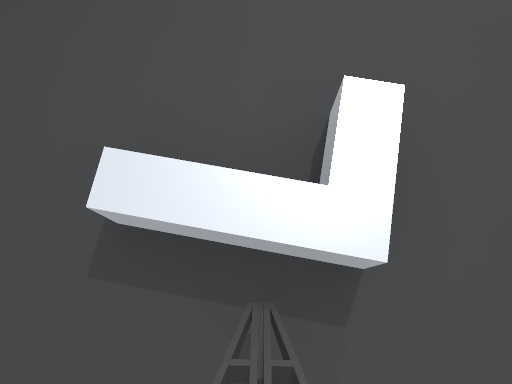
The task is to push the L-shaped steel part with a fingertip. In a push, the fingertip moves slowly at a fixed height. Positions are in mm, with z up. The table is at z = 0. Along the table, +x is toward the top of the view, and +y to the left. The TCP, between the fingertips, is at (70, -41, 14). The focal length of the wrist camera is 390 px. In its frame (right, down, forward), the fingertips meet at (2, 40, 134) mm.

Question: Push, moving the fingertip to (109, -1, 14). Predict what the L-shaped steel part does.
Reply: It slides, and turns clockwise by about 10° (seen from above).
